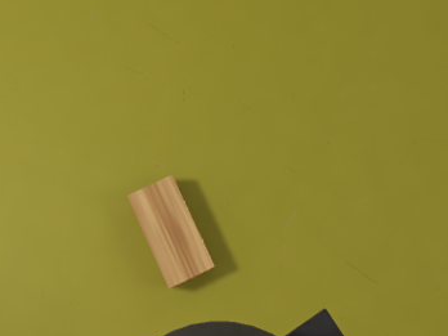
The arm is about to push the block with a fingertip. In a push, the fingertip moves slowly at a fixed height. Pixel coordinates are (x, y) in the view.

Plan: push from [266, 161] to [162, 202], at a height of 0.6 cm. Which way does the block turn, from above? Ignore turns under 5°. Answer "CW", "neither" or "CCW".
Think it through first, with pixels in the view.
In the view, it goes mostly left.
The center of mass is at [171, 231].
The push's line passes above the center of mass.
Pushing left, above the center of mass, turns it counterclockwise.
Answer: CCW
